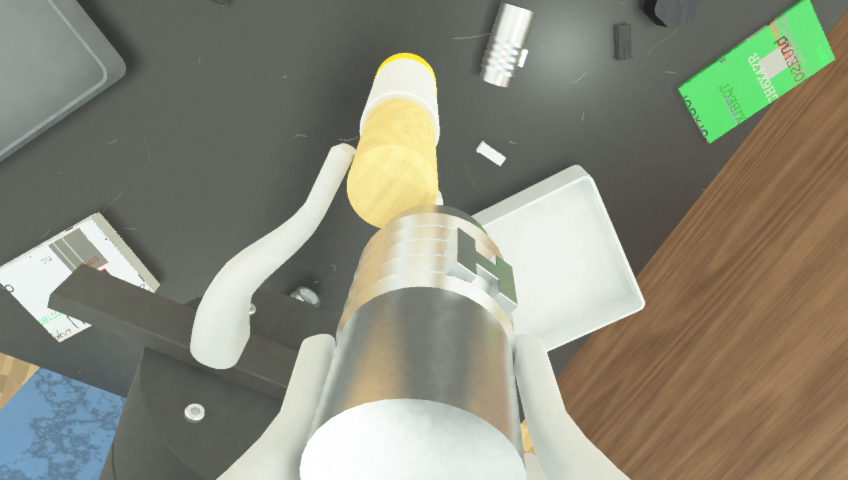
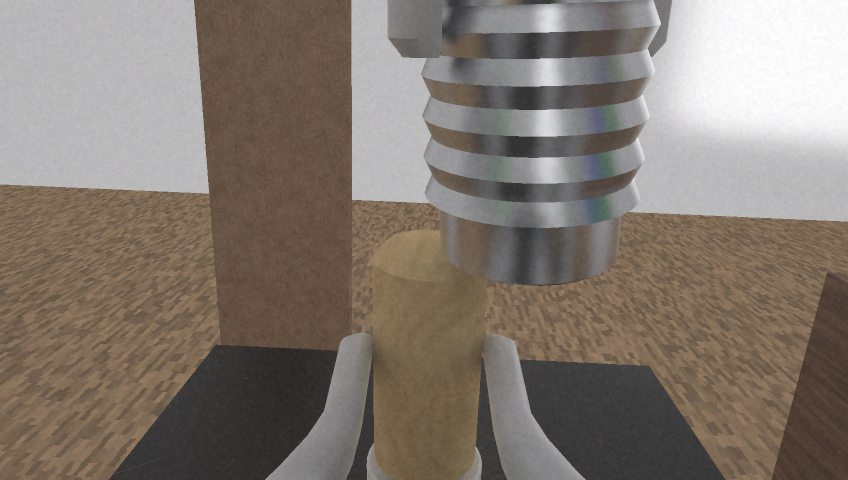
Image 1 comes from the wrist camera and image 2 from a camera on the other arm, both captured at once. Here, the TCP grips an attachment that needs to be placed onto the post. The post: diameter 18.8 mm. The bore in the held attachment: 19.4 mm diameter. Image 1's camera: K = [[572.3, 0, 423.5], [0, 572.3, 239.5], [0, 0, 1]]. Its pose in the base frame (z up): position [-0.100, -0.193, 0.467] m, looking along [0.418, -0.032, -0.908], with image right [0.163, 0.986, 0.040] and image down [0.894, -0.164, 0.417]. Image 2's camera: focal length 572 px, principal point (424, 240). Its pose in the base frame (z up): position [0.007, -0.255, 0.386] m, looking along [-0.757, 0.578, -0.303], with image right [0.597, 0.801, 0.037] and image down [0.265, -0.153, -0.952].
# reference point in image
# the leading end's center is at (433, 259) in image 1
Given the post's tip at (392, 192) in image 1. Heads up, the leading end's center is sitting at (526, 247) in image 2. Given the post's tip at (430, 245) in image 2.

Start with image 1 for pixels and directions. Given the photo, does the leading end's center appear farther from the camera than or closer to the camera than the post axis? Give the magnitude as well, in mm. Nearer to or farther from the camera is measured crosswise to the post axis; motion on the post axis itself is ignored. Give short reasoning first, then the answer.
Image 1: leading end at (433, 259), post at (392, 192)
Image 2: leading end at (526, 247), post at (430, 245)
Let g be the gap along the axis, d the offset away from image 1's camera, and s the offset to the right in image 1
s ≈ 9.0 mm
In image 1 it looks 12.6 mm out along the axis: 0.38 g + 0.92 d - 0.09 s = 12.6
In image 2 it looks 0.2 mm out along the axis: 0.93 g - 0.33 d + 0.16 s = 0.2
Solving: g = 3.3 mm, d = 13.2 mm
So: farther, 13.2 mm
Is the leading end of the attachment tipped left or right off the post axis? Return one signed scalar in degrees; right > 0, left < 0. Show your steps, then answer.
Leading end at (433, 259)
50 mm back along its center line: (416, 445)
If it were straight, that would be at (440, 445)
The difference has a component of 24.1 px left
At about 7.66 px/mm, that's 24.1 / 7.66 = 3.1 mm
Its back end leans asin(3.1 / 50) = 4° that way, so its leading end points right
So: 4
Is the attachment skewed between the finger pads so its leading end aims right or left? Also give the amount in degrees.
right, 4 degrees
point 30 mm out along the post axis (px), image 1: (382, 266)
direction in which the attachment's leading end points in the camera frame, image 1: [0.06, -0.46, 0.89]
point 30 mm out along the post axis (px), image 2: (436, 48)
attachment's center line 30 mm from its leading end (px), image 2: (535, 27)
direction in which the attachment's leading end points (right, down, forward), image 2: [0.03, 0.92, 0.39]
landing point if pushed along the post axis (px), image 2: (524, 267)
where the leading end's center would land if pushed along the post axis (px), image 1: (433, 251)
